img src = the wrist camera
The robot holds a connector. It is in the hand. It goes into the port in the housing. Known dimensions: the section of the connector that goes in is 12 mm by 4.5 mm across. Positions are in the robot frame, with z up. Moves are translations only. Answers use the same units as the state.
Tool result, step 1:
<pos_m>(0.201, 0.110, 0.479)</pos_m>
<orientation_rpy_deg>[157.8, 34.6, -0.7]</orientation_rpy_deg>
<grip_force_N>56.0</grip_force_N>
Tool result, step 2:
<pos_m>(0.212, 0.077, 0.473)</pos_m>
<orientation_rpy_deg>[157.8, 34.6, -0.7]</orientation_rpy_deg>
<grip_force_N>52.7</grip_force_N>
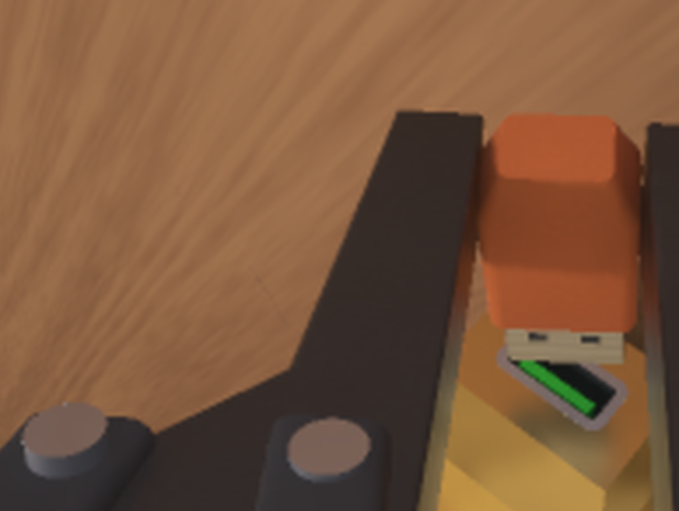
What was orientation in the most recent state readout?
[157.8, 34.6, -0.7]

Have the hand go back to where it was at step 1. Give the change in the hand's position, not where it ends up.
(-0.011, 0.033, 0.006)

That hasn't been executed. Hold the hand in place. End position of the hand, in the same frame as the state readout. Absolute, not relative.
(0.212, 0.077, 0.473)
